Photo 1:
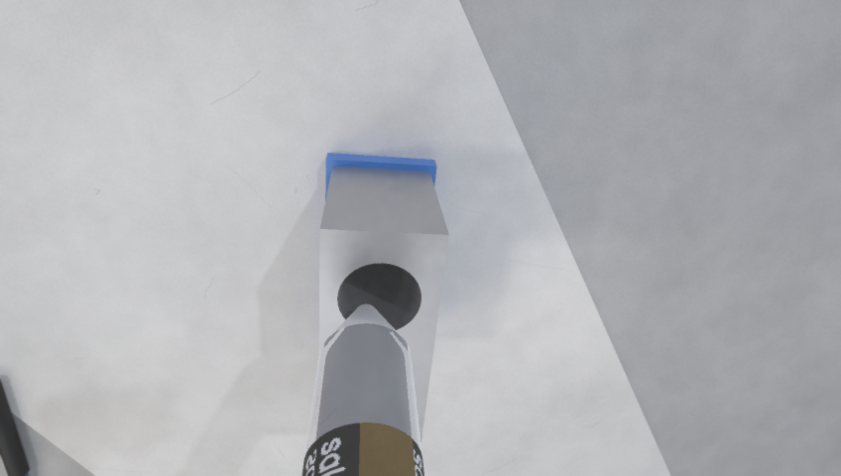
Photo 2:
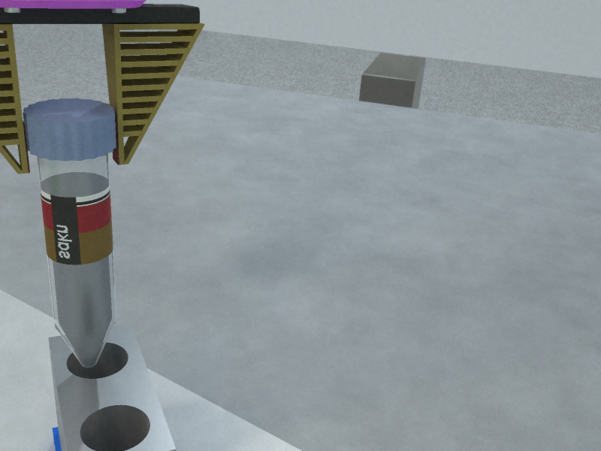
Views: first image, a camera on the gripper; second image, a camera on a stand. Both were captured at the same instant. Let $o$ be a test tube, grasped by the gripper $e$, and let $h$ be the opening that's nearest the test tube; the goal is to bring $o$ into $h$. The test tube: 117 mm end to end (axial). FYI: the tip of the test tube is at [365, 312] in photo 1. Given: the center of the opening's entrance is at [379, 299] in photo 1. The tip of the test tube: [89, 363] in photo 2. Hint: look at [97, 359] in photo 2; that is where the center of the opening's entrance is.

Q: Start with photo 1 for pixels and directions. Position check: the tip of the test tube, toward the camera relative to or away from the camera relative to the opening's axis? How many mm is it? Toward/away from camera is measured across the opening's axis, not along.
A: away, 3.7 mm
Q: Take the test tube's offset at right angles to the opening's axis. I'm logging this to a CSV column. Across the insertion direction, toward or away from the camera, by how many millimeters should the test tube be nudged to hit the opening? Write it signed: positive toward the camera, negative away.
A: 3.7
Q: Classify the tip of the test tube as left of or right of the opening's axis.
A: left
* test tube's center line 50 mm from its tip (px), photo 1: [364, 436]
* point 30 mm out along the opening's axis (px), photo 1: [381, 361]
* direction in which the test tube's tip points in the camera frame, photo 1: [-0.09, -0.45, 0.89]
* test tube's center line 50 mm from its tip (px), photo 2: [81, 266]
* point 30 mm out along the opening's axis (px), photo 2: [93, 304]
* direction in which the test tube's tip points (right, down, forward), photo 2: [-0.07, 0.90, 0.43]
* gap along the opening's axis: 1.8 mm
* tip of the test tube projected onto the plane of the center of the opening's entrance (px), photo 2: [89, 366]
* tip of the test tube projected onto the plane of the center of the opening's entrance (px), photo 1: [366, 309]
